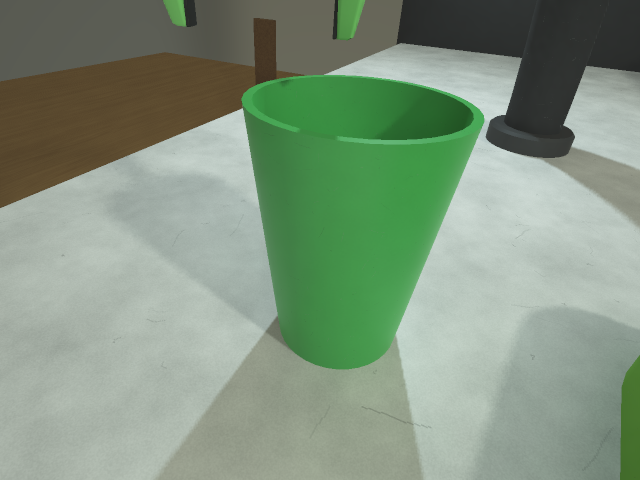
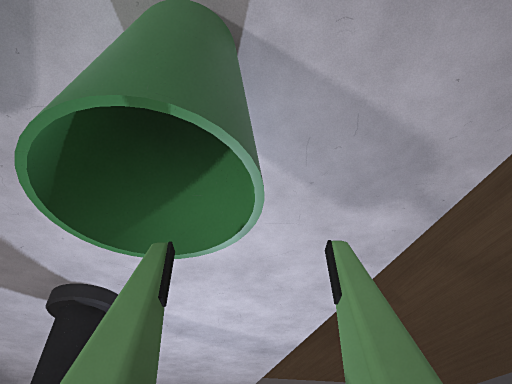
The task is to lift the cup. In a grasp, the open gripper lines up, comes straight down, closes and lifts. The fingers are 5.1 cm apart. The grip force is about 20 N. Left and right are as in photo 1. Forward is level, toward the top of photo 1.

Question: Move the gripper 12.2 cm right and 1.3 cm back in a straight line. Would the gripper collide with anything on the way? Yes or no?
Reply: No
